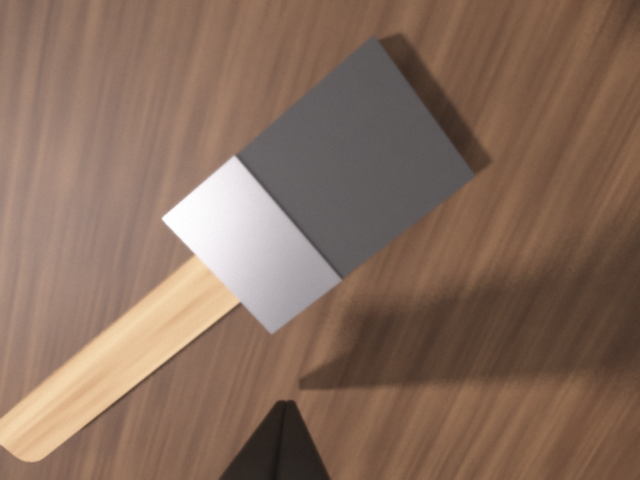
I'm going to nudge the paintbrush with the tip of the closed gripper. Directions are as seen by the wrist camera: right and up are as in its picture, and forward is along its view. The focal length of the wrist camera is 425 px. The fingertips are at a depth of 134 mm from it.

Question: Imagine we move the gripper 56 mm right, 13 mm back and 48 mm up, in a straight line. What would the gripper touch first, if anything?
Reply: Nothing
